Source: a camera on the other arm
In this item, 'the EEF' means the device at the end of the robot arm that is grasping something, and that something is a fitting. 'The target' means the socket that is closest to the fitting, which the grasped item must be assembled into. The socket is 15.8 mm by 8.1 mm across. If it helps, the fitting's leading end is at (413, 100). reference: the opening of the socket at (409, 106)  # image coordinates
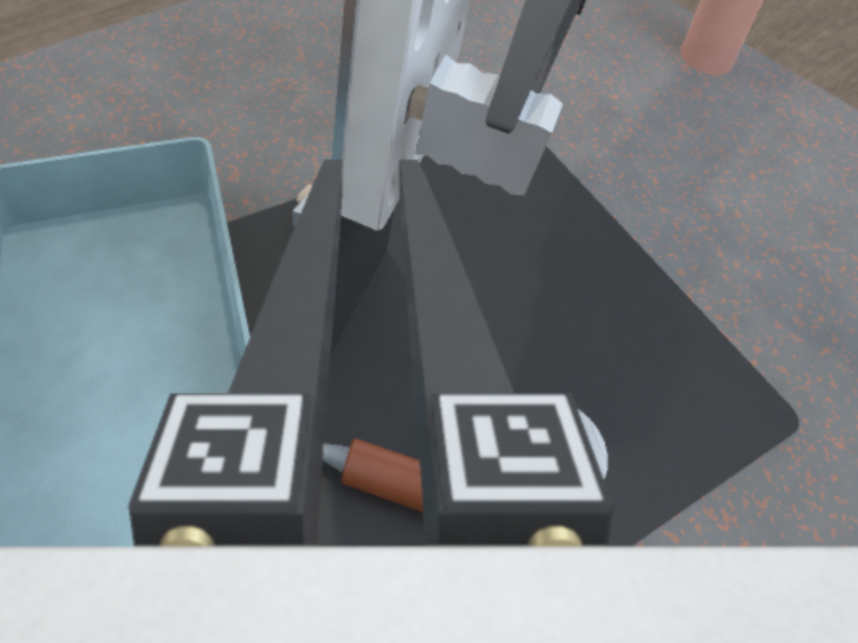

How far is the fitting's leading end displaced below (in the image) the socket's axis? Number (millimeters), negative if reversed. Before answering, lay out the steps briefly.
Tip at (413, 100), socket at (409, 106)
Gap along the axis ≈ 0.5 mm
Pushed straight in, it lands at (412, 99)
Its miss has a component of 6.9 px toward the top of the picture
Scale that way ≈ 2.8 px/mm
Offset = 6.9 / 2.8 = 2.5 mm
Final answer: -2.5
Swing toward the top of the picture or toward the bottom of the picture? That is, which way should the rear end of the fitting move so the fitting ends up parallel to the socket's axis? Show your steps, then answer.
Tip at (413, 100)
30 mm back along its center line: (492, 131)
If it were straight, that would be at (493, 129)
The difference has a component of 2.5 px toward the bottom of the picture
At about 2.88 px/mm, that's 2.5 / 2.88 = 0.9 mm
Its rear end leans asin(0.9 / 30) = 2° that way, so its tip points toward the top of the picture
Final answer: Up
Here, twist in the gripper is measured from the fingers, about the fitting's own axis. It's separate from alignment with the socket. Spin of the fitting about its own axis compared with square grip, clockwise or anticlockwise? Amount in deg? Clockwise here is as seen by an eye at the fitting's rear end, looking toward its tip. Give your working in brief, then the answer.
Across its tip, its midline runs from (409, 106) to (417, 93)
Square in the fingers, that would run from (409, 108) to (417, 92)
So it's rolled about 17° clockwise
Final answer: 17° clockwise
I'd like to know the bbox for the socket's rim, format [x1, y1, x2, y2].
[404, 87, 415, 124]
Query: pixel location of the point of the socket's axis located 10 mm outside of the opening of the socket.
(435, 115)
